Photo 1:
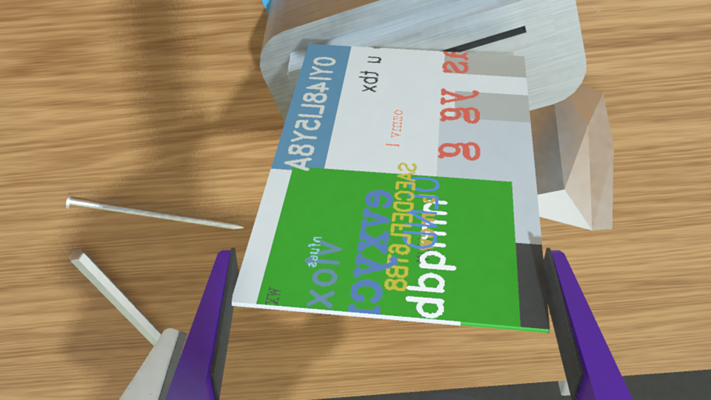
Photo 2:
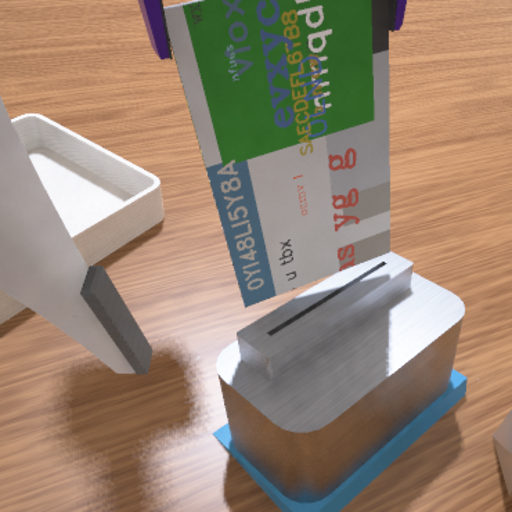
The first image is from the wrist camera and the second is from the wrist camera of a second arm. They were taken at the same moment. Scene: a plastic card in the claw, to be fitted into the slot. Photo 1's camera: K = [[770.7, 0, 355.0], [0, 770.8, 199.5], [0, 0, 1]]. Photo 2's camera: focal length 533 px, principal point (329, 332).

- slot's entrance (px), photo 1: (420, 60)
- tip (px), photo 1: (415, 51)
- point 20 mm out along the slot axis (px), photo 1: (425, 102)
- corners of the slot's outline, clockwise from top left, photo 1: (321, 86), (523, 25), (525, 32), (323, 92)
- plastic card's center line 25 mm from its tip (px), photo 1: (409, 108)
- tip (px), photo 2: (319, 278)
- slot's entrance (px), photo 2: (331, 295)
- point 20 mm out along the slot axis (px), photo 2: (331, 244)
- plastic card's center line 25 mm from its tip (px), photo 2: (311, 215)
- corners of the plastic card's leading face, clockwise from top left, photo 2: (248, 305), (385, 252), (386, 254), (249, 306)
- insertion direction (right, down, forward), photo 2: [0.01, 0.74, 0.67]
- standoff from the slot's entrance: 4 mm
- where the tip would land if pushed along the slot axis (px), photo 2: (320, 288)
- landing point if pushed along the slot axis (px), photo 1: (414, 42)

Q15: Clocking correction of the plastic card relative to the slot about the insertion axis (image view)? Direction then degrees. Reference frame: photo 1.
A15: CCW 19 deg

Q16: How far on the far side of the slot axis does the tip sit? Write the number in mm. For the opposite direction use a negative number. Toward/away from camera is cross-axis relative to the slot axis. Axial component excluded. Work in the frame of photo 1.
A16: -5

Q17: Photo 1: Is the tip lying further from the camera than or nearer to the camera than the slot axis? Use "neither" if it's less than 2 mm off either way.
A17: nearer

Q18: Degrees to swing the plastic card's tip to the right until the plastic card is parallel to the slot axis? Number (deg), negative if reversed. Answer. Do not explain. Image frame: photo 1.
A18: -6

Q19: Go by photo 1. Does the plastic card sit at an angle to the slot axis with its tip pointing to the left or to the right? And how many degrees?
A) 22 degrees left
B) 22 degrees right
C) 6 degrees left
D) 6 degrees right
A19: D

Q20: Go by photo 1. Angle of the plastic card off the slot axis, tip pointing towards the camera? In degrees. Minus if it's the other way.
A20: 1

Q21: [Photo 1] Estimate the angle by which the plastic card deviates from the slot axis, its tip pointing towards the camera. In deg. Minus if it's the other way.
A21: 1

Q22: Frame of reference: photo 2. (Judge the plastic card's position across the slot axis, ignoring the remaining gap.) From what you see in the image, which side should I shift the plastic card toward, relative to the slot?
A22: The right

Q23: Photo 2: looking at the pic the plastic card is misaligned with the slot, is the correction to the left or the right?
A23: to the right
